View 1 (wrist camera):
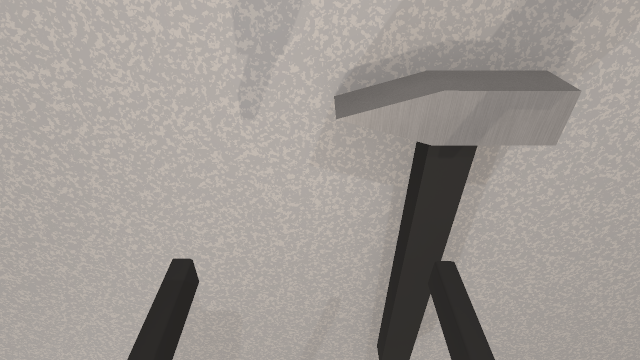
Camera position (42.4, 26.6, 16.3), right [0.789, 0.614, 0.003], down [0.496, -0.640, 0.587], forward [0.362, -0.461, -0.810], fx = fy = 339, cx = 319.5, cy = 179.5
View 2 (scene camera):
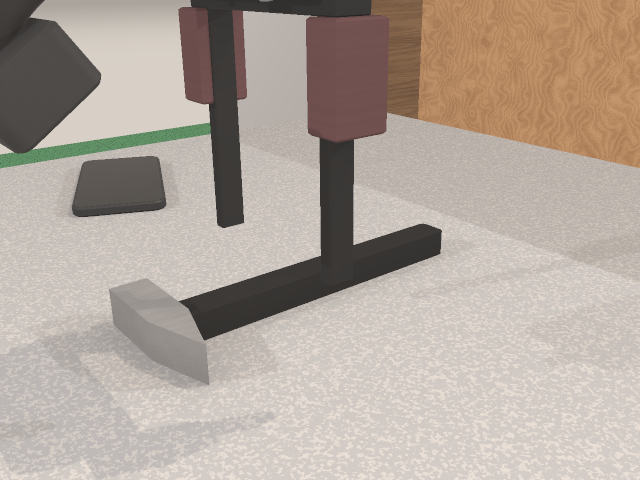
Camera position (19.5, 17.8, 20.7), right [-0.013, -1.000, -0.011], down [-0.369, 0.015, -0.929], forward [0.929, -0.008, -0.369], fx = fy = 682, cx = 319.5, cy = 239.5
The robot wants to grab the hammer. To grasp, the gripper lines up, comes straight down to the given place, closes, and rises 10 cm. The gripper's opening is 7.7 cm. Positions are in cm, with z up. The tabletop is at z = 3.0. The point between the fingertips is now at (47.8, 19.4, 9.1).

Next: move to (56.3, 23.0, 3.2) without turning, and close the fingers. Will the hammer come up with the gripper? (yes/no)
no

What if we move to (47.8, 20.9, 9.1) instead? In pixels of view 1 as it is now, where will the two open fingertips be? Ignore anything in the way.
(216, 247) and (465, 250)

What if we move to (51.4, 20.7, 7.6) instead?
(309, 259) and (509, 261)

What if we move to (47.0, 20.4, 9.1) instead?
(186, 245) and (437, 248)

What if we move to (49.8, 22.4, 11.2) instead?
(296, 309) and (591, 311)

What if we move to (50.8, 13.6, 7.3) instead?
(209, 329) and (369, 330)

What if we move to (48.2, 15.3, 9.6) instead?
(154, 343) and (359, 344)

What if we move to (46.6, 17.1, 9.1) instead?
(134, 292) and (357, 294)
